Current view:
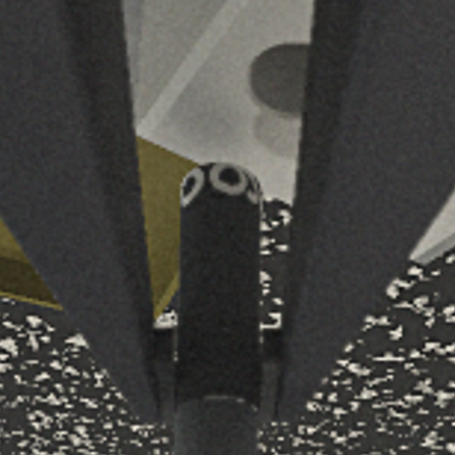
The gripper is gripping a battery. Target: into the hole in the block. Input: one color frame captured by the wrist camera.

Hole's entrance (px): [294, 83]
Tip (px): [221, 189]
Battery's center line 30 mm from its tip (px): [217, 402]
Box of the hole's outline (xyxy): [248, 45, 340, 117]
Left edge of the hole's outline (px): [248, 80]
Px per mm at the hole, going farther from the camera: 6.5
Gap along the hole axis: 7 mm
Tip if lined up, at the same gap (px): [291, 135]
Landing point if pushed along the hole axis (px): [224, 142]
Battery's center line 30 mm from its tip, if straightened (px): [206, 411]

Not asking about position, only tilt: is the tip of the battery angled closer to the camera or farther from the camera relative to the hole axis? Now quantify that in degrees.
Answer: Farther, 5.4°

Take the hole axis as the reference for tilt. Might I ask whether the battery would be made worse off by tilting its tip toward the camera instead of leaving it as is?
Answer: No

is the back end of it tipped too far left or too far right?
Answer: right

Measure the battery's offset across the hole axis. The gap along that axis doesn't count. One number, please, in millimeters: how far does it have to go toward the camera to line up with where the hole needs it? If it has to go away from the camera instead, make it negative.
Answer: +11 mm

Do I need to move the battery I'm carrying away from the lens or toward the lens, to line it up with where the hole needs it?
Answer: I need to move it toward the lens.
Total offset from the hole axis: 14 mm
